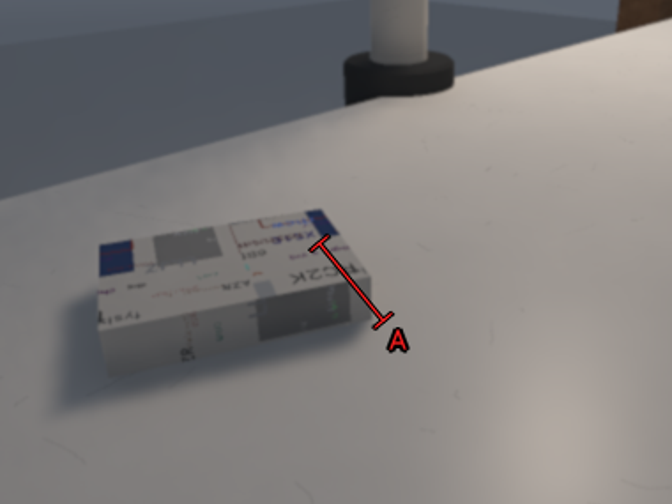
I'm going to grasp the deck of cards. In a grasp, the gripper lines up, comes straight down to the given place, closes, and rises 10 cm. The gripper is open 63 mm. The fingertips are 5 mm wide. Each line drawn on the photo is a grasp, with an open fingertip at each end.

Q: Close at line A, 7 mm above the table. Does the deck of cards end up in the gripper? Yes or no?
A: No
